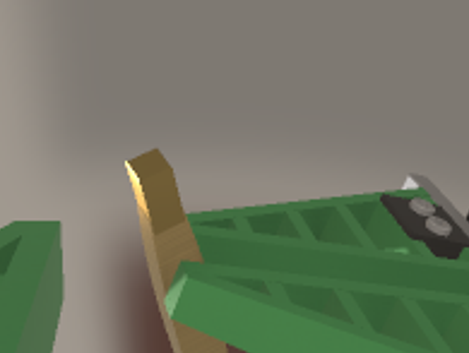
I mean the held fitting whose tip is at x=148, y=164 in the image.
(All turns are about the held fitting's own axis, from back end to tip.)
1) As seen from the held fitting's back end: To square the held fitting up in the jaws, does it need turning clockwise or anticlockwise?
Anticlockwise
